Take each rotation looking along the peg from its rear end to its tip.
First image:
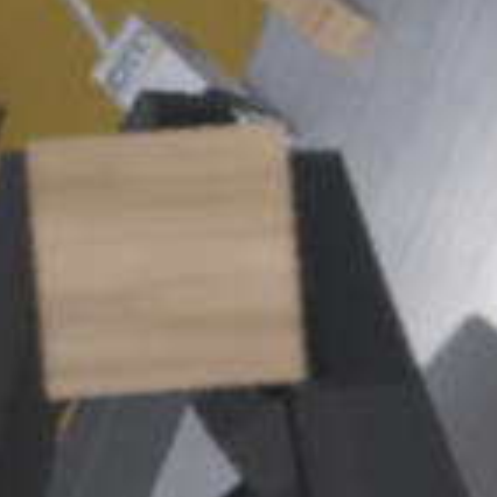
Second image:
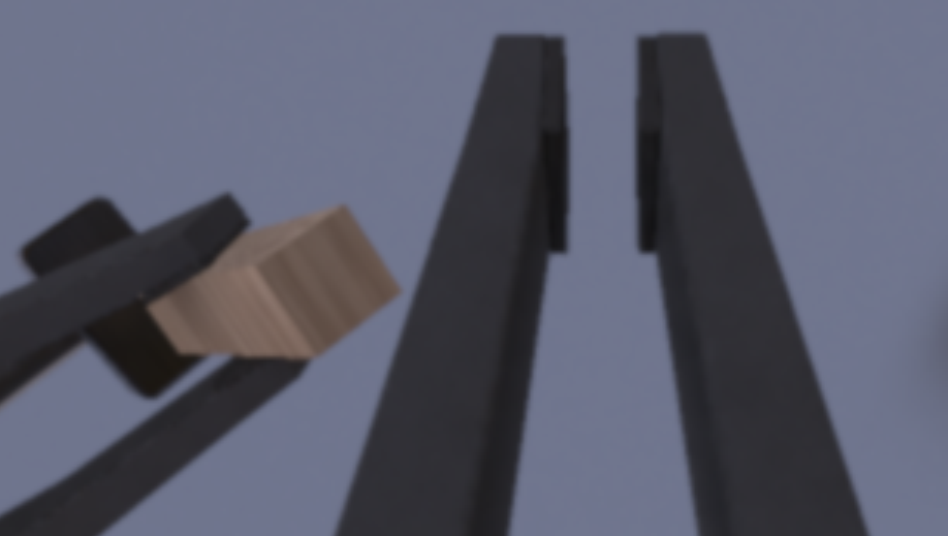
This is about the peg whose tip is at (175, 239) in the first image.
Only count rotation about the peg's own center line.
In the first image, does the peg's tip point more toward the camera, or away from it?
Away
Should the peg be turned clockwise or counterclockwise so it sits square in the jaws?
Clockwise
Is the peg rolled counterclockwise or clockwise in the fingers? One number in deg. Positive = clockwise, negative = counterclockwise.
-4
